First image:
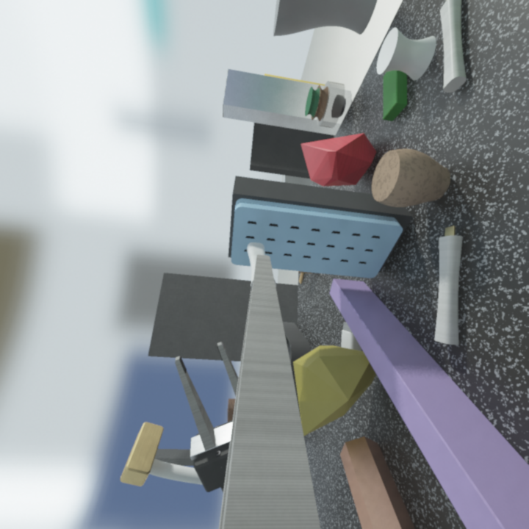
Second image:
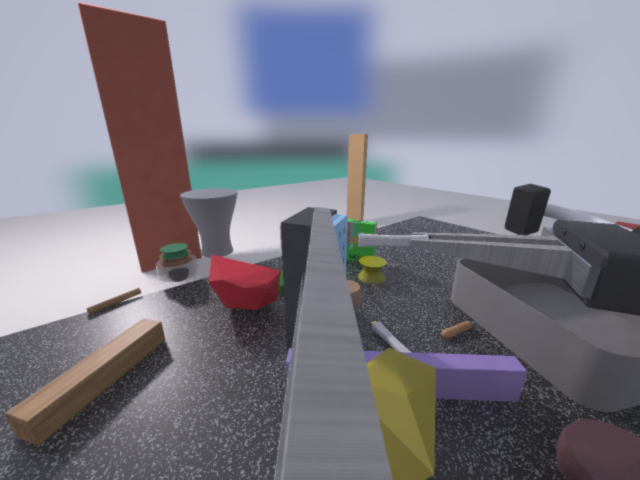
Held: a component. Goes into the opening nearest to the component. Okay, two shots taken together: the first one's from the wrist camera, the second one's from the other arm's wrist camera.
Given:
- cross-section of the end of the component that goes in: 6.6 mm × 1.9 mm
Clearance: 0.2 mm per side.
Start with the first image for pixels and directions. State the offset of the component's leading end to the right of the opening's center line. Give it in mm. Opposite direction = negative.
+4

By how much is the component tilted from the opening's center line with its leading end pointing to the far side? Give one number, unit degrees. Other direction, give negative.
+21.2

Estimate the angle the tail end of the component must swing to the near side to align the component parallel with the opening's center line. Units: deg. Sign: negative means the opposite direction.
-21.2

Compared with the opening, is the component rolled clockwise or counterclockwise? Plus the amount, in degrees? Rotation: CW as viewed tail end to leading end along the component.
Hard to tell from this view: somewhere between 5.0° clockwise and 28.0° counterclockwise. I'd look again from closer, or from another side.

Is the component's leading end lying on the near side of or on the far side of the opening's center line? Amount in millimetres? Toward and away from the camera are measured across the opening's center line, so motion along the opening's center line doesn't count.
0 mm

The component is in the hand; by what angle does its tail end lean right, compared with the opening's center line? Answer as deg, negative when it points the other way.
+3.3

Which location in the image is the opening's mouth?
(250, 237)

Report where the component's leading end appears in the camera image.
(255, 246)

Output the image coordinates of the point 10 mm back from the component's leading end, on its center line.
(256, 250)

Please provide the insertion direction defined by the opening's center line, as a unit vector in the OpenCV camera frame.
[-0.02, -0.66, 0.75]

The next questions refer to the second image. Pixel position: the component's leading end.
(351, 239)

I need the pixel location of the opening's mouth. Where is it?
(340, 234)

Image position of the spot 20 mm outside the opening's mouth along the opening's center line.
(361, 237)

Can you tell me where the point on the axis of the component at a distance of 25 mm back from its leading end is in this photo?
(378, 240)

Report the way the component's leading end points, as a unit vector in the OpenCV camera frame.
[-1.00, -0.02, -0.02]

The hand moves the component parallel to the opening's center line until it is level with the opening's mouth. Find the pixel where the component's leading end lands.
(340, 238)

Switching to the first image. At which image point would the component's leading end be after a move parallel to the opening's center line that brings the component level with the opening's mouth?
(255, 237)
